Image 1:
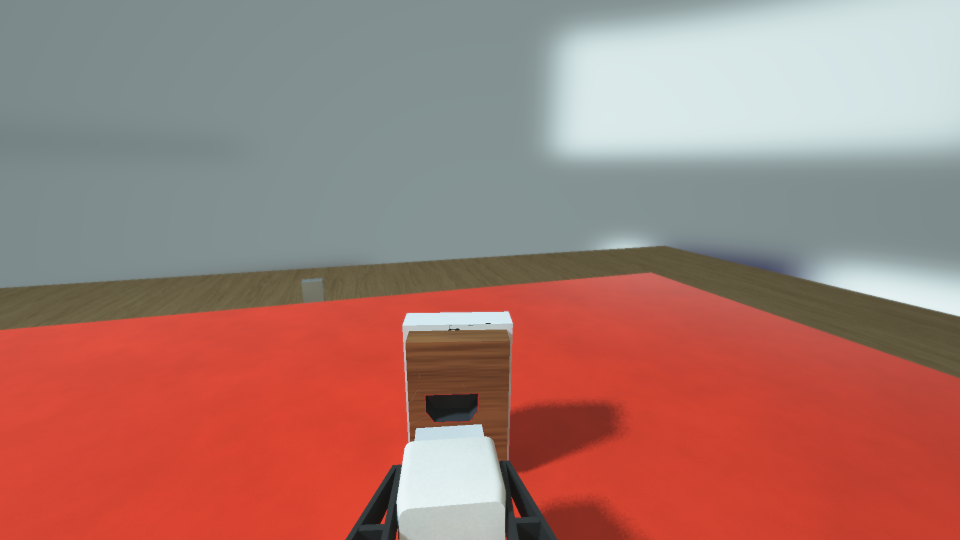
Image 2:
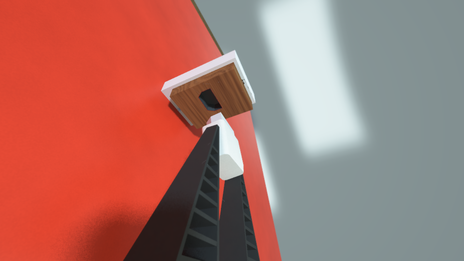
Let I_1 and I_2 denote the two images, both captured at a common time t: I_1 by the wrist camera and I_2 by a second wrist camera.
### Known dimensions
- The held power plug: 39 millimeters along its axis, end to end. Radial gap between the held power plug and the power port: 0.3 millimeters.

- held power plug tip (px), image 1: [449, 443]
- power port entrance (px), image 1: [451, 408]
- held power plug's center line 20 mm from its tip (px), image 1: [450, 481]
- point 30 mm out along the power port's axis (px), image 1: [450, 454]
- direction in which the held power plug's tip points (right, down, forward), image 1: [-0.11, -0.14, 0.98]
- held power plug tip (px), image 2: [219, 125]
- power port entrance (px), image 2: [209, 101]
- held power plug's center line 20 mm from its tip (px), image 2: [222, 145]
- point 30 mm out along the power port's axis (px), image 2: [207, 123]
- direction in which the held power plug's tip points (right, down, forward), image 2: [-0.14, -0.71, 0.69]
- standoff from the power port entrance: 38.5 mm
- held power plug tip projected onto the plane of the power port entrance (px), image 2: [220, 96]
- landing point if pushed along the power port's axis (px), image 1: [451, 385]
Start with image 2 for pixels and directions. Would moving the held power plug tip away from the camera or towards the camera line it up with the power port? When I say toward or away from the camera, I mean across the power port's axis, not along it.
away
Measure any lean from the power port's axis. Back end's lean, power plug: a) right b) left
a
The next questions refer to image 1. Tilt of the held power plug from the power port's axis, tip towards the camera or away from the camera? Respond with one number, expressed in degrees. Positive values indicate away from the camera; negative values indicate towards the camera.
7
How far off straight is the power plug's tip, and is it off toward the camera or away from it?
7°, away from the camera
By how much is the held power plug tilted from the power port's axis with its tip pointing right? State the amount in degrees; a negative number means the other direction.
-2
